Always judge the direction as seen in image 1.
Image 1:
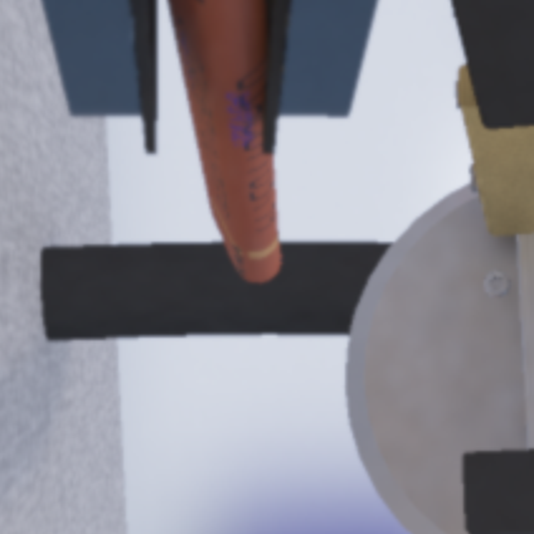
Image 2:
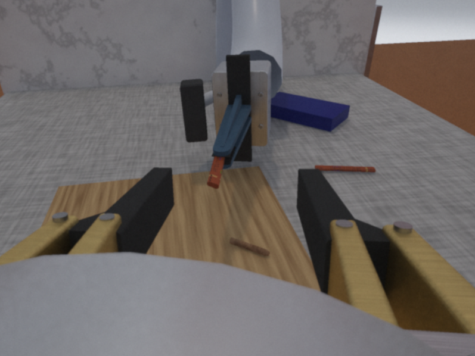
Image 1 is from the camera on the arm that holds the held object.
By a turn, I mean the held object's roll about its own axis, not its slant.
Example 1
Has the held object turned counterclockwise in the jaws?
Yes
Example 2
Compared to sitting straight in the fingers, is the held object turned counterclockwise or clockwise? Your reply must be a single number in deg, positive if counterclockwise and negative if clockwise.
24.7
